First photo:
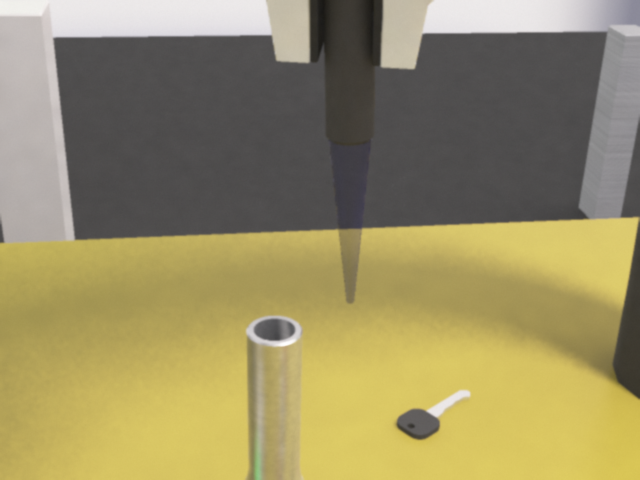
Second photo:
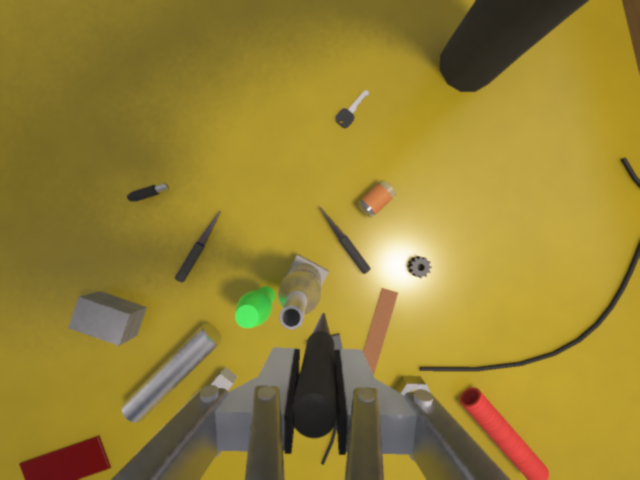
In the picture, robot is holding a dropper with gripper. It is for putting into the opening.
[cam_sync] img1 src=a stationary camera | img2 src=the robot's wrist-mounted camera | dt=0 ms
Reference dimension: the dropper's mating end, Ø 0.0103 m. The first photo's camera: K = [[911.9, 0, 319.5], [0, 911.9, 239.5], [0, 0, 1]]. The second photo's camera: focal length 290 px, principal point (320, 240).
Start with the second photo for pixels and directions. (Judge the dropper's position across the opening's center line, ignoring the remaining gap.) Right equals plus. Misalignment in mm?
18.6 mm
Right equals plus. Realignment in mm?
-18.6 mm
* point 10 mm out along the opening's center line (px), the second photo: (289, 322)
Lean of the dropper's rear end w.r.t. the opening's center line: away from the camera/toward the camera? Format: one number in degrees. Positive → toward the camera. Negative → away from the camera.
-1
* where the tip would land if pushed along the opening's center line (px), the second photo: (323, 311)
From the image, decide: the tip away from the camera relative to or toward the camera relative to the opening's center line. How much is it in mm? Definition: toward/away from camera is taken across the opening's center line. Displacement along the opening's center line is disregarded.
toward, 7.0 mm
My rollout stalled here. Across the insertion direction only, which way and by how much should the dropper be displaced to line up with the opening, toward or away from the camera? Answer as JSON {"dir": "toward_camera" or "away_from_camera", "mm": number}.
{"dir": "away_from_camera", "mm": 7.0}
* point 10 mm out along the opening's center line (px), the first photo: (274, 296)
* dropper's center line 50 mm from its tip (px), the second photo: (320, 348)
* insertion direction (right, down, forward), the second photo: [0.00, -0.02, 1.00]
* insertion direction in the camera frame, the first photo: [-0.02, 0.90, 0.45]
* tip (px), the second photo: (323, 314)
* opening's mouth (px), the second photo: (291, 317)
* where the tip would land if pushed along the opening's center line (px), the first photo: (349, 327)
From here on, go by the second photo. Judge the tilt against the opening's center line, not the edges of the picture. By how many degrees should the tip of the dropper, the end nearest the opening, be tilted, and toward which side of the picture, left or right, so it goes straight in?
2° to the left
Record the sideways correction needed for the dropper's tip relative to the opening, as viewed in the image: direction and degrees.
Left, 2°
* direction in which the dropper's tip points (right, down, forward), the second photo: [0.04, -0.02, 1.00]
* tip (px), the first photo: (350, 301)
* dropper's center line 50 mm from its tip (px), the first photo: (349, 119)
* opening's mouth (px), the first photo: (274, 329)
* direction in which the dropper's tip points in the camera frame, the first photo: [0.02, 0.90, 0.44]
